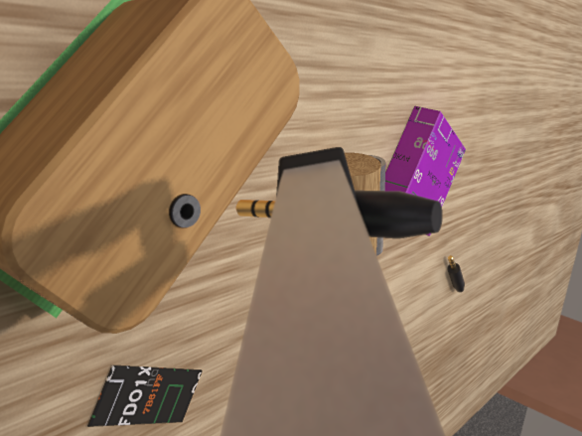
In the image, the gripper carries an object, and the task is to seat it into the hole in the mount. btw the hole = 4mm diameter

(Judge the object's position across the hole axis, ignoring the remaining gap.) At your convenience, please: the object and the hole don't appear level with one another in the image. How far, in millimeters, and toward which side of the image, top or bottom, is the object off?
Toward the top, 3.6 mm
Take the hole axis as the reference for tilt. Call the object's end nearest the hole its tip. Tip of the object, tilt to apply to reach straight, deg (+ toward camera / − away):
-14°
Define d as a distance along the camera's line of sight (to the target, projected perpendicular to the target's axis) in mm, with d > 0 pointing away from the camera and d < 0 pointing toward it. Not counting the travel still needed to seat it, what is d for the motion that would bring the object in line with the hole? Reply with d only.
2.9
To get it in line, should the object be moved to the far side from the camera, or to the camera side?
To the far side from the camera, 2.9 mm.
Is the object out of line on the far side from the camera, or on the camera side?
On the camera side, 2.9 mm.
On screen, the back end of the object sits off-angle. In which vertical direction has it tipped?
Up
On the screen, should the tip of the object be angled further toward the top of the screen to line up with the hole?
Yes
